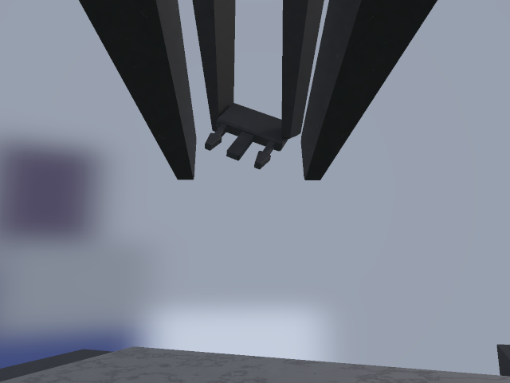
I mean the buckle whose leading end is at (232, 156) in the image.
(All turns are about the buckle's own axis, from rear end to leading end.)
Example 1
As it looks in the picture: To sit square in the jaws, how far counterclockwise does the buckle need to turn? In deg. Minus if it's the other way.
18
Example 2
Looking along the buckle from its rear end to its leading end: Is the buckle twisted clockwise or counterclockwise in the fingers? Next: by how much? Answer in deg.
18 deg counterclockwise
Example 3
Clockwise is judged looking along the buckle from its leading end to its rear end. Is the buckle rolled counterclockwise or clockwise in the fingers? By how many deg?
18 deg clockwise
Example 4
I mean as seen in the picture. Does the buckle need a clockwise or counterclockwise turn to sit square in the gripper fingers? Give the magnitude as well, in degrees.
18 deg counterclockwise
